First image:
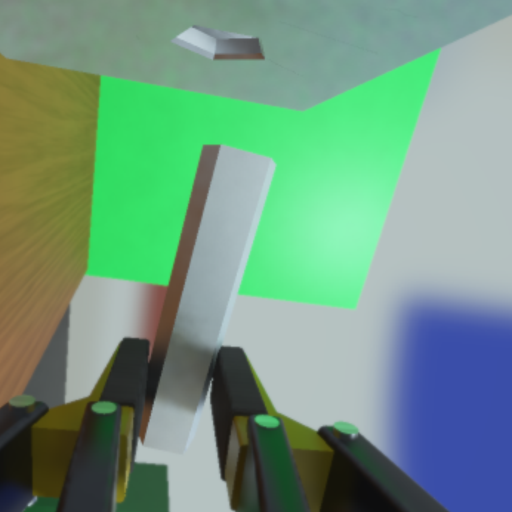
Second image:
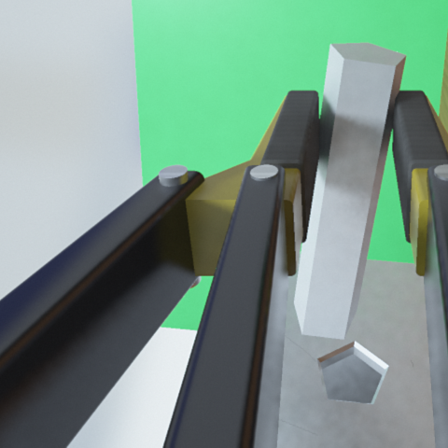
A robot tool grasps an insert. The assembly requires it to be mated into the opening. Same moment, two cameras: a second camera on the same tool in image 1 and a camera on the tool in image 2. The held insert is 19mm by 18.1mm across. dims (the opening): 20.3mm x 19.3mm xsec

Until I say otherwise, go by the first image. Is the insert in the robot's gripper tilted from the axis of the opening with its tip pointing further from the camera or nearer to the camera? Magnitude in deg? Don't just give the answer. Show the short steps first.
If it were straight, the insert would be seen about 85° from end-on
It's seen about 84° from end-on
Its tail end leans 85 - 84 = 1° nearer to the camera, so its tip points further from the camera
Answer: further, 1°
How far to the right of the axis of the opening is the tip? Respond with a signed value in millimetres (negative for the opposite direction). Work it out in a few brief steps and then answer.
Tip at [241, 153], opening at [220, 45]
Gap along the axis ≈ 21.2 mm
Pushed straight in, it lands at [259, 53]
Its miss has a component of 39.4 px to the right
Scale that way ≈ 4.45 px/mm
Offset = 39.4 / 4.45 = 8.9 mm
Answer: 8.9
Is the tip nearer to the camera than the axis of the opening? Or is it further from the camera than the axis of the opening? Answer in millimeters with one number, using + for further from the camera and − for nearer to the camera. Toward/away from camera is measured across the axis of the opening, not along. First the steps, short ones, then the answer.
The first image: tip at [241, 153], opening at [220, 45]
The second image: tip at [324, 314], opening at [351, 372]
Let g be the gap along the axis, d the offset away from the first image's camera, and s the offset to the right in the first image
s ≈ 8.9 mm
In the first image it looks 20.8 mm out along the axis: 0.96 g + 0.27 d - 0.01 s = 20.8
In the second image it looks 14.1 mm out along the axis: 0.65 g + 0.75 d - 0.1 s = 14.1
Solving: g = 21.3 mm, d = 1.5 mm
Answer: 1.5
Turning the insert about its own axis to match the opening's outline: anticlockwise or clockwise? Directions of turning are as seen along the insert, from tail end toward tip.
clockwise
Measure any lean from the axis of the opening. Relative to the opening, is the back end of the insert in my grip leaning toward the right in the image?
No
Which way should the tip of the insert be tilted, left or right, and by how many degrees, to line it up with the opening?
Left, 6 degrees
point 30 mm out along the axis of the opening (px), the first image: [199, 186]
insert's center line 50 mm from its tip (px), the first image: [189, 342]
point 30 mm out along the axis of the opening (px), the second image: [356, 293]
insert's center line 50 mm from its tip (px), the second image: [350, 164]
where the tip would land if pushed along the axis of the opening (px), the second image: [322, 369]
